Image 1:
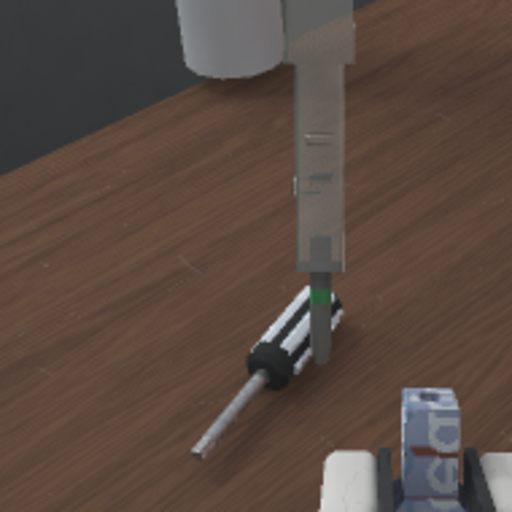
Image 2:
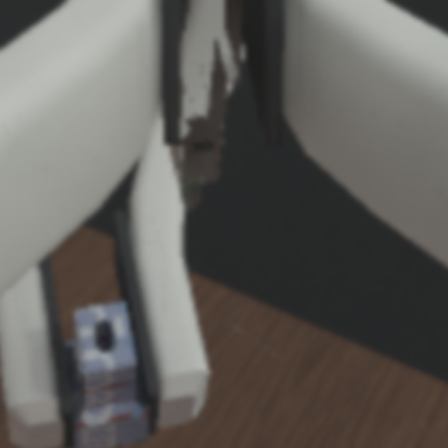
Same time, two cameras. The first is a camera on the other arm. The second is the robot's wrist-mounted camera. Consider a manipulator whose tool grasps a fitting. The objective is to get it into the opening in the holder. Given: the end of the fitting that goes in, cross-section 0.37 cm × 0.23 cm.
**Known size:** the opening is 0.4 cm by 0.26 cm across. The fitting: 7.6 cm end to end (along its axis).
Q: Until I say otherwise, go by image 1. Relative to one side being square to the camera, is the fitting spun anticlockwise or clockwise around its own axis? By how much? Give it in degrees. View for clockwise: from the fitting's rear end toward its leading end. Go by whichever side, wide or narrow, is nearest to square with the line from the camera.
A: Unclear from this view: somewhere between 32° clockwise and 5° anticlockwise. A closer look or another angle would help.
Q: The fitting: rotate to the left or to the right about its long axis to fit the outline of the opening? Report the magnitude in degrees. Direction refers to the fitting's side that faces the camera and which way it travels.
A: 0°
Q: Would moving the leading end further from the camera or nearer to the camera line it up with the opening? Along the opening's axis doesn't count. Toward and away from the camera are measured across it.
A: further
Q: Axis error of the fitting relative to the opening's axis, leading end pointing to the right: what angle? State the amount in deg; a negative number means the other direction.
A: 0
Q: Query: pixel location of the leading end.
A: x=320, y=362
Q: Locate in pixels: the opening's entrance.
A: x=430, y=396
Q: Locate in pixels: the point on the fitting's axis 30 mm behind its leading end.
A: x=320, y=83
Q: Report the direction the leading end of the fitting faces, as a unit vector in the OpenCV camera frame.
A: [0.00, 0.98, 0.19]
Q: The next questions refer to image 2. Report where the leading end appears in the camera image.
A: x=188, y=202
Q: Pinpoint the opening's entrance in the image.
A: x=104, y=336
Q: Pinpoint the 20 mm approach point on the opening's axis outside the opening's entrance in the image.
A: x=105, y=263
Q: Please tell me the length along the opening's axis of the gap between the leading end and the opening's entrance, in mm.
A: 7.4 mm
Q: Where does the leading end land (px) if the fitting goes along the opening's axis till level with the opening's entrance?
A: x=185, y=229
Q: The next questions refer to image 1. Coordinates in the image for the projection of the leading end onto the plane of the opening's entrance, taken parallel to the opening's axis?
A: x=320, y=427
